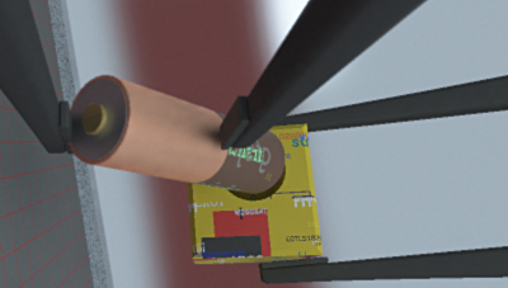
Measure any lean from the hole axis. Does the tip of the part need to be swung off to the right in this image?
No.

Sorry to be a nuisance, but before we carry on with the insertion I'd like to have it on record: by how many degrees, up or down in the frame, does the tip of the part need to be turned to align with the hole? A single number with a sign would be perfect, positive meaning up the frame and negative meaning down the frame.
-2°

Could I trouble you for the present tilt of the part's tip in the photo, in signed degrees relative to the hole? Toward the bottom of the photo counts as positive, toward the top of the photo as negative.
-2°
